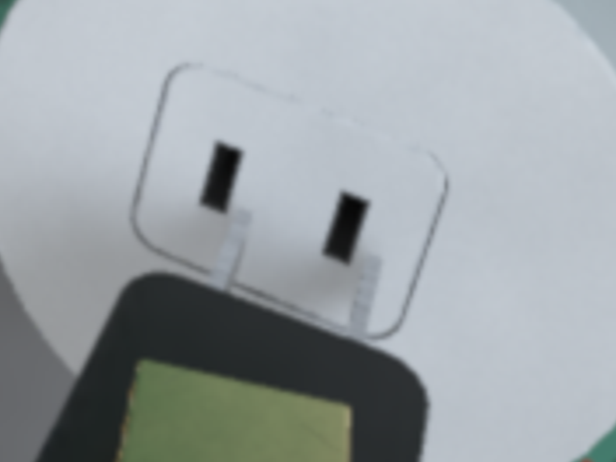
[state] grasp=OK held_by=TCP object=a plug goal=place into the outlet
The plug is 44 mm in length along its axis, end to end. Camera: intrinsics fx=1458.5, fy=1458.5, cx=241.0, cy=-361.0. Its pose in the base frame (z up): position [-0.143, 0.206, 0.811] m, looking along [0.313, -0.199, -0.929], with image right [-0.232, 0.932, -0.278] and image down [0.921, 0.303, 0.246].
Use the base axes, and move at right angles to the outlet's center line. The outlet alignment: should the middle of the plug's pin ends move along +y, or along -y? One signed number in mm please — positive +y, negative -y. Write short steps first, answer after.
Move right ≈ -3.7 mm, along [0.06, 1.00, 0.00]
Move to the far side ≈ -3.0 mm, along [1.00, -0.06, 0.00]
y: -3.7 × 1.0 + -3.0 × -0.06 = -3.5 mm
So: -3.5
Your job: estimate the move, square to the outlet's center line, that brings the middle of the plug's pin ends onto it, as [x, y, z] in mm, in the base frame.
[-3.2, -3.5, 0.0]
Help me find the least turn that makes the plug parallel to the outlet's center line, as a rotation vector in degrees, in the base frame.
[2, 3, 0]
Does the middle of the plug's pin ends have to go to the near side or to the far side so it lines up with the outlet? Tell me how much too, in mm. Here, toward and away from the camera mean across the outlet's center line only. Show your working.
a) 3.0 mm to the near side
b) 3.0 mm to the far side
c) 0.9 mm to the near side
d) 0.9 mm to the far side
Tip at [303, 258], outlet at [282, 202]
Gap along the axis ≈ 2.2 mm
Pushed straight in, it lands at [309, 243]
Its miss has a component of 26.1 px to the far side
Scale that way ≈ 8.63 px/mm
Offset = 26.1 / 8.63 = 3.0 mm
So: a
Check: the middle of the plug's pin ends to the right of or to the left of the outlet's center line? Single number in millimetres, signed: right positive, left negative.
3.7
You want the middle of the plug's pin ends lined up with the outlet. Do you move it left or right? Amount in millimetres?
3.7 mm left
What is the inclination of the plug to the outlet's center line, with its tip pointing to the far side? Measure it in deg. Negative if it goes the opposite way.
4
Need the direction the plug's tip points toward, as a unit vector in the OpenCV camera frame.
[0.24, -0.20, 0.95]
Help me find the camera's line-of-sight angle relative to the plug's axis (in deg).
36
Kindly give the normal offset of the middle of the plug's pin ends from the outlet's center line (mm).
4.8
